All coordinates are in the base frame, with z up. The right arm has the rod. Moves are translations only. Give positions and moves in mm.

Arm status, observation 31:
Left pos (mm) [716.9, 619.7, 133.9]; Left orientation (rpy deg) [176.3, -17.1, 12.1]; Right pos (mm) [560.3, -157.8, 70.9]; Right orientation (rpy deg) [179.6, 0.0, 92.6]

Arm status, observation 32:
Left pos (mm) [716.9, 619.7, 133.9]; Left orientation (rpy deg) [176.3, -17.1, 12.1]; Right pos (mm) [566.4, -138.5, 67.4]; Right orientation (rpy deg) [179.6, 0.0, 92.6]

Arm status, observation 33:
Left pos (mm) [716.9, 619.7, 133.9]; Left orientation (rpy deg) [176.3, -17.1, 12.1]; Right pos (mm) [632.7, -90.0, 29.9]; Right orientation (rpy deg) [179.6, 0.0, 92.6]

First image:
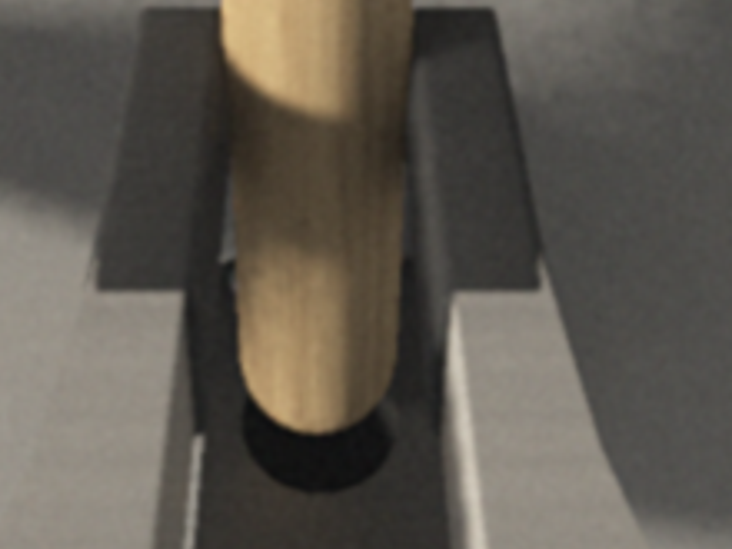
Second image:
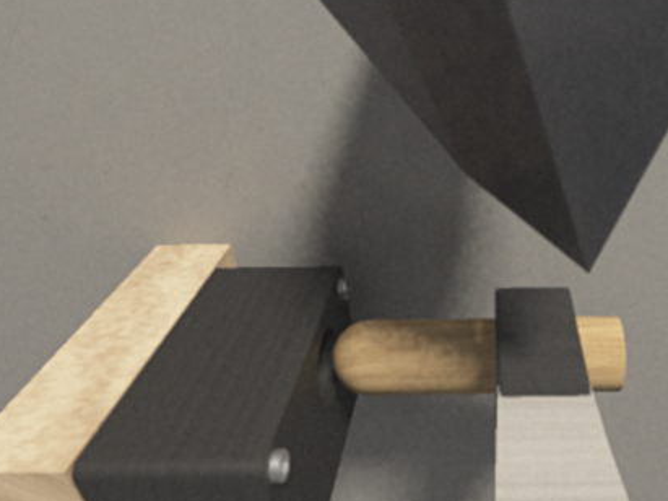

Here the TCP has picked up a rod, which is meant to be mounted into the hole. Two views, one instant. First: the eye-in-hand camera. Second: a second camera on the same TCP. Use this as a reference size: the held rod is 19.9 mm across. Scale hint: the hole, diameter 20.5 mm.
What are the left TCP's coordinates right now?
[716.9, 619.7, 133.9]
